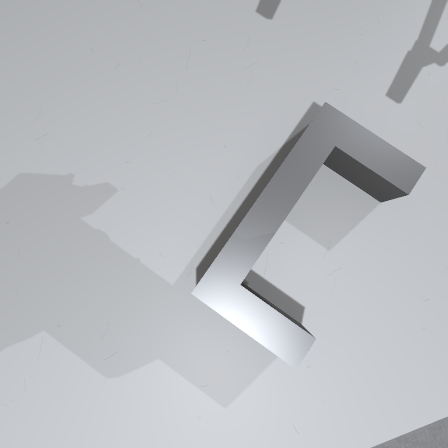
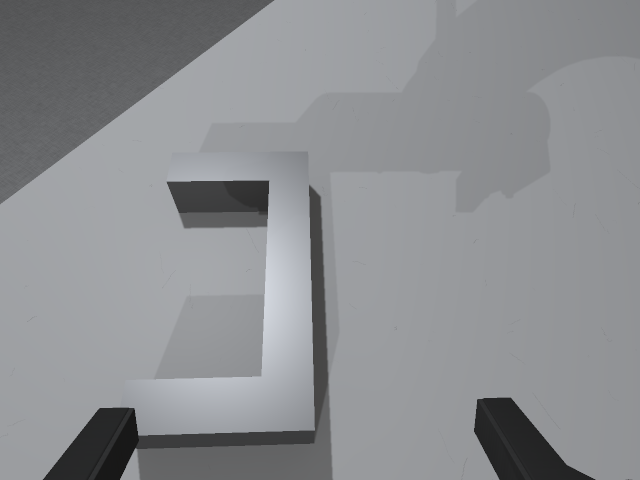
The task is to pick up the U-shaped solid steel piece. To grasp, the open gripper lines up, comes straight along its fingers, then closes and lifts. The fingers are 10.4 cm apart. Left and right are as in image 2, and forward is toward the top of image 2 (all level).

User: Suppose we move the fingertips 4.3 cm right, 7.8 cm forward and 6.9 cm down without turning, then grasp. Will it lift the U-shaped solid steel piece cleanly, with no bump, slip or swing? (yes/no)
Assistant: no

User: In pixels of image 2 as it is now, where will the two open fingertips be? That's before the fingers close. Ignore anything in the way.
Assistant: (293, 297) and (488, 293)

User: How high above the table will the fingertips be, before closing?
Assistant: 1.0 cm

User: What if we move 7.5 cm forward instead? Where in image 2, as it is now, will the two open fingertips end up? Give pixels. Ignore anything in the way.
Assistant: (179, 223) and (439, 219)

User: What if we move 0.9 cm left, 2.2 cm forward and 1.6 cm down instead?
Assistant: (140, 368) and (425, 361)

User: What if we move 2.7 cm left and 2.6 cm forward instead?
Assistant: (73, 342) and (382, 335)

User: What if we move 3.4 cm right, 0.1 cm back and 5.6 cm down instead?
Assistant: (264, 458) and (517, 451)

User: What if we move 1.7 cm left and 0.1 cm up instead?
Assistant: (79, 423) and (420, 413)

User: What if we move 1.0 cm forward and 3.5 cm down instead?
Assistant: (171, 416) and (443, 409)
